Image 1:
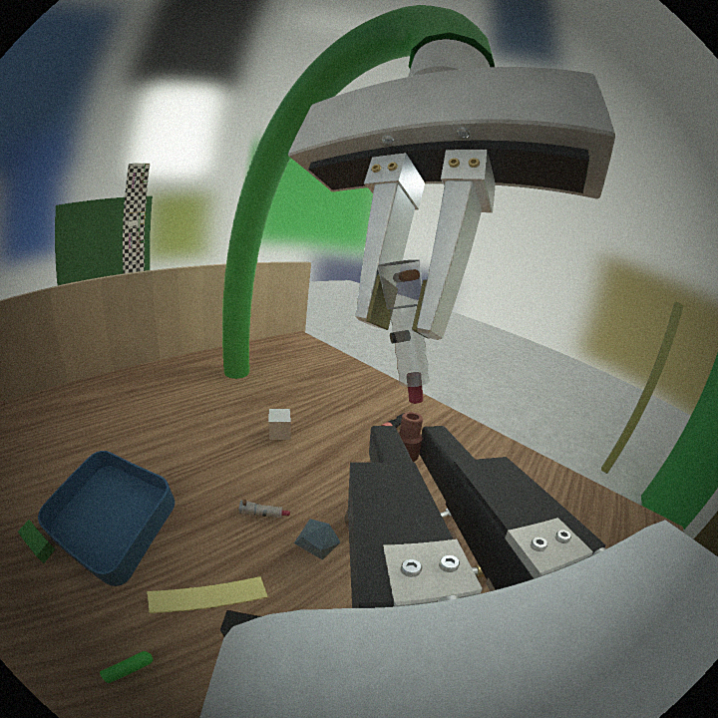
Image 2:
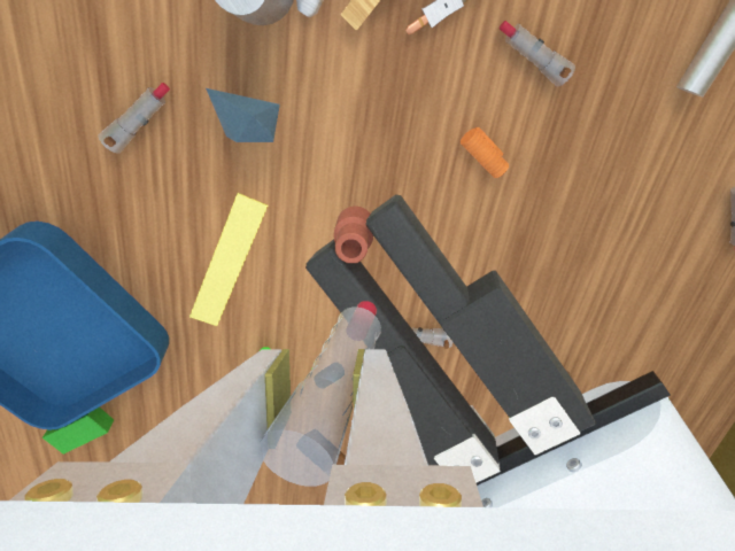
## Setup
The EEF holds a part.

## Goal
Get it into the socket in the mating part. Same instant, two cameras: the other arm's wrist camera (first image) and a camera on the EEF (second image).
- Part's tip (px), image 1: (416, 400)
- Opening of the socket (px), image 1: (412, 416)
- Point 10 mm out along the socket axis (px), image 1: (416, 397)
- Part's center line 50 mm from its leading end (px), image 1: (400, 276)
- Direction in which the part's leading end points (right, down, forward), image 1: [0.16, 0.96, 0.22]
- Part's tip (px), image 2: (367, 309)
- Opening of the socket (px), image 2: (351, 248)
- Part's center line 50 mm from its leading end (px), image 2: (305, 439)
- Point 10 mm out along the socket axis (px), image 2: (349, 262)
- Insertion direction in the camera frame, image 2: [0.04, -0.43, 0.90]
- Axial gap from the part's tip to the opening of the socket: 14.4 mm
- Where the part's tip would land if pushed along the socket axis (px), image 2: (368, 286)
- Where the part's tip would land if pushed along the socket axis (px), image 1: (411, 431)

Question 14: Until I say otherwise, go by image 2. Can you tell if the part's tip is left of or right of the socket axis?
Right

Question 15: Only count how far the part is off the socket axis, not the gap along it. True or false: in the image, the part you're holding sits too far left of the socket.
False

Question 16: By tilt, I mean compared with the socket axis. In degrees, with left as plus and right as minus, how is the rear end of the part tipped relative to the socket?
+12.4°

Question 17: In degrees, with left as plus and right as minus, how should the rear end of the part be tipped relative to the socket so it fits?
-12.4°

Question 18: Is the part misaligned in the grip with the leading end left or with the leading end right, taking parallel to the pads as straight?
Right

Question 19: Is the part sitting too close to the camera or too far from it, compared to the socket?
Too far

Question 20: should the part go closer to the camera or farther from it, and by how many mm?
closer to the camera, 12.5 mm

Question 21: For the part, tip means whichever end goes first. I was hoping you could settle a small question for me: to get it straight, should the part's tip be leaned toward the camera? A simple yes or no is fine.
No

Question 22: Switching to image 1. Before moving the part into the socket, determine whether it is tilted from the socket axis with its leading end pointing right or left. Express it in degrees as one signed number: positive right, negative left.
+14.0
